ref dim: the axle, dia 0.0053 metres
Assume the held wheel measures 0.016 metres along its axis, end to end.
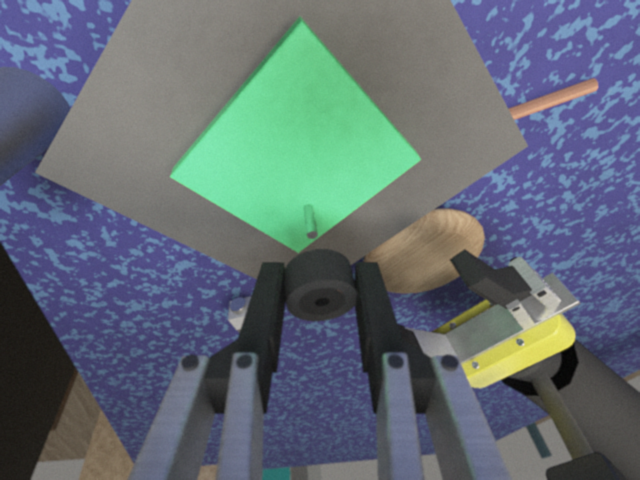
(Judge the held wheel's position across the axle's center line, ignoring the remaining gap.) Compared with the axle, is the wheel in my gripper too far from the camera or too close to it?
It's too close to the camera.

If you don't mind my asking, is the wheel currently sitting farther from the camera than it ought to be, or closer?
closer

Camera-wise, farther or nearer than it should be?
Nearer
